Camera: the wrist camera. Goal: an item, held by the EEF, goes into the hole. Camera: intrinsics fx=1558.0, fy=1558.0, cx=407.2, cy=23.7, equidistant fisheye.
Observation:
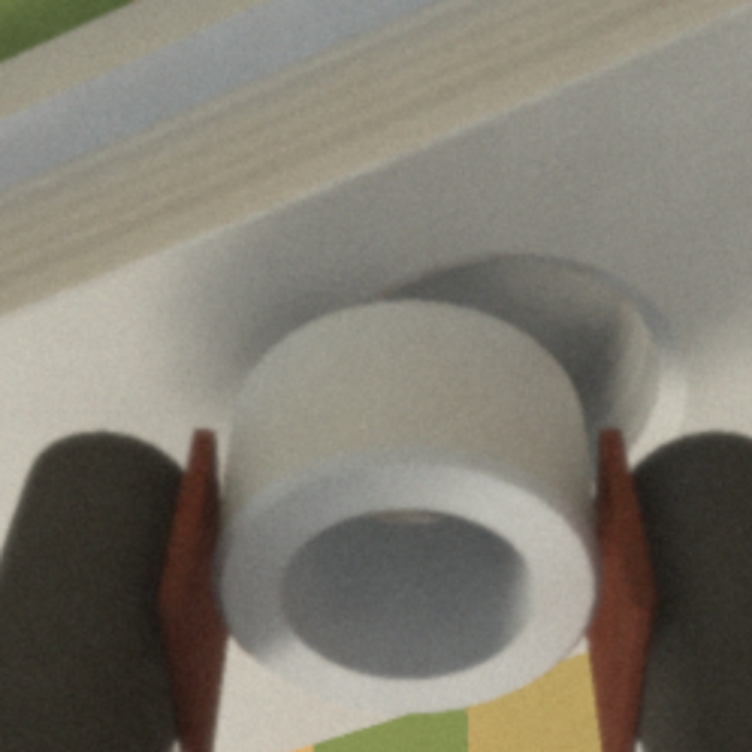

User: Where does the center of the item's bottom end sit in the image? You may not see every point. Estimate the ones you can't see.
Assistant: (407, 442)
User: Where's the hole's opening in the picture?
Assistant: (495, 414)
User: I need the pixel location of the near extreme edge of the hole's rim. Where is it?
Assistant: (475, 277)
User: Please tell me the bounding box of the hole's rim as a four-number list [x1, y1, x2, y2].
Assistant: [322, 274, 663, 534]
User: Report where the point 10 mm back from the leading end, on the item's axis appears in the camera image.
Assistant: (407, 531)
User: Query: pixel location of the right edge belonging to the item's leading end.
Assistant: (583, 421)
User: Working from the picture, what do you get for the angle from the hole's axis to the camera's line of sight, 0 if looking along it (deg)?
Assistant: 42
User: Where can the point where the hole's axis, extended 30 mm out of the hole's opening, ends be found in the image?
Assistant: (554, 700)
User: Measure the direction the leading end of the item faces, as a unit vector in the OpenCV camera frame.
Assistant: [0.00, -0.43, 0.90]
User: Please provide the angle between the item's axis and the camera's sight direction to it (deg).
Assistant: 41
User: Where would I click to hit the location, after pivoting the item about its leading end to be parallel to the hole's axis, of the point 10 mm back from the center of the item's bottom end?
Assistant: (419, 531)
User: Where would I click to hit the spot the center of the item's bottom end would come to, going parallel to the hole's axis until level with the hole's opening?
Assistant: (403, 407)
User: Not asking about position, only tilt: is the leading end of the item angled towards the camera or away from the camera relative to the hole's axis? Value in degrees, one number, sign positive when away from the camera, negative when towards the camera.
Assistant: 1
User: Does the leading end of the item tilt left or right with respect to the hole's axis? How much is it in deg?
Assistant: 5 degrees right
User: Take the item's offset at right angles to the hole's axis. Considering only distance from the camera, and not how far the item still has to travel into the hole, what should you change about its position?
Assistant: Move it farther from the camera
